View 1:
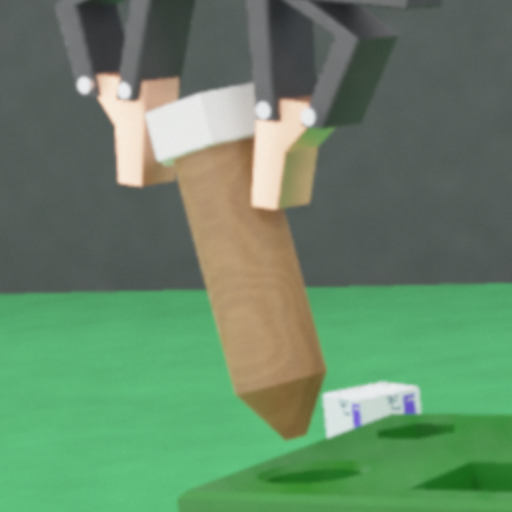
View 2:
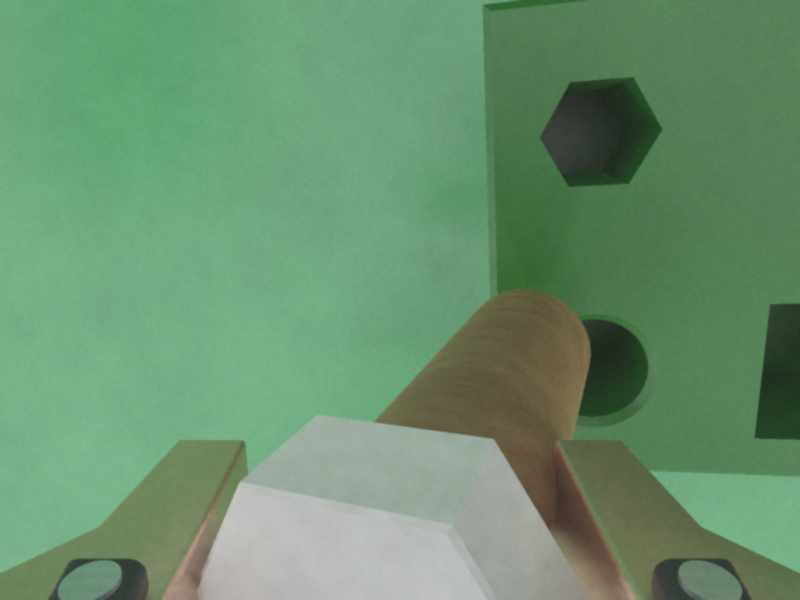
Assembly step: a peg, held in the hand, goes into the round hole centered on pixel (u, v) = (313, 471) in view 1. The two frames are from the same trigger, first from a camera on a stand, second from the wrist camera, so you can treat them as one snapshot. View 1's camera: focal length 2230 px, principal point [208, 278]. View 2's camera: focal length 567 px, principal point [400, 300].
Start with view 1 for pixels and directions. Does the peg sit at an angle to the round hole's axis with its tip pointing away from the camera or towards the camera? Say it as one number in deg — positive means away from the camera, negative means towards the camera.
-7
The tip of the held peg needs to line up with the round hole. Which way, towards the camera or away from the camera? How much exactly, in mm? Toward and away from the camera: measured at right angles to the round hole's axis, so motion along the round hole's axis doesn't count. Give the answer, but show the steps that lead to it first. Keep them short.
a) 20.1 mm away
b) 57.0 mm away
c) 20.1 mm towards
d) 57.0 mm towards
View 1: tip at [295, 437], round hole at [313, 471]
View 2: tip at [537, 326], round hole at [593, 372]
Let g be the gap along the axis, d the offset away from view 1's camera, and s the offset to the right in view 1
s ≈ -4.1 mm
In view 1 it looks 10.0 mm out along the axis: 0.98 g + 0.19 d = 10.0
In view 2 it looks -14.2 mm out along the axis: 0.42 g - 0.88 d - 0.21 s = -14.2
Solving: g = 6.3 mm, d = 20.1 mm
Answer: c
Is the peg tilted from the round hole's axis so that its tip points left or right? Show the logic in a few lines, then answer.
Tip at [295, 437]
50 mm back along its center line: [250, 267]
If it were straight, that would be at [279, 263]
The difference has a component of 29.6 px left
At about 3.54 px/mm, that's 29.6 / 3.54 = 8.4 mm
Its rear end leans asin(8.4 / 50) = 10° that way, so its tip points right
Answer: right
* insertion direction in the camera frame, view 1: [0.10, 0.99, 0.10]
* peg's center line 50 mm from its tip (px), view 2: [488, 419]
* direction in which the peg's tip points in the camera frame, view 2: [0.38, -0.26, 0.89]
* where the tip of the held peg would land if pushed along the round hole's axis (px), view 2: [536, 318]
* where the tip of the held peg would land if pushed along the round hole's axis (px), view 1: [298, 460]
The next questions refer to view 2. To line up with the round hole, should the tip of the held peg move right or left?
right
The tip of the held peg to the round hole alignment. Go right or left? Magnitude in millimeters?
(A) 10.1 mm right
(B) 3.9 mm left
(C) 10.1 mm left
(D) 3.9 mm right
A
